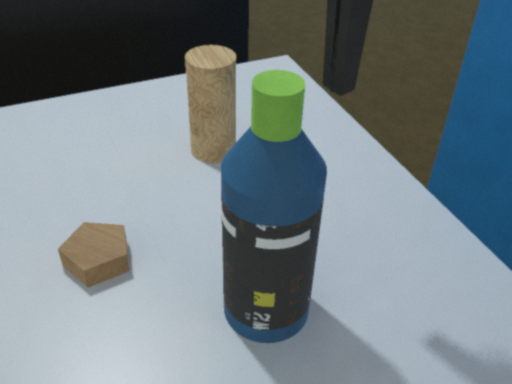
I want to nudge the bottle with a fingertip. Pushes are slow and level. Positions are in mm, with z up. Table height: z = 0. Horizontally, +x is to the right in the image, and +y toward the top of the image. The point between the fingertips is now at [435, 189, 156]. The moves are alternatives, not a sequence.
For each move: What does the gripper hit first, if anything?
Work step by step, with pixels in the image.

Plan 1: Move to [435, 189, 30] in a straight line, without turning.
Path of the gripper's tip: [338, 89] to [318, 235]
Height above the table: 156 mm to 30 mm
Nothing is in the way.
Answer: Nothing

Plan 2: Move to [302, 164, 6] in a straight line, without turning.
Path of the gripper's tip: [338, 89] to [141, 278]
Height above the table: 156 mm to 6 mm
After 46 mm, a finger hits the bottle at [287, 138].
Answer: The bottle
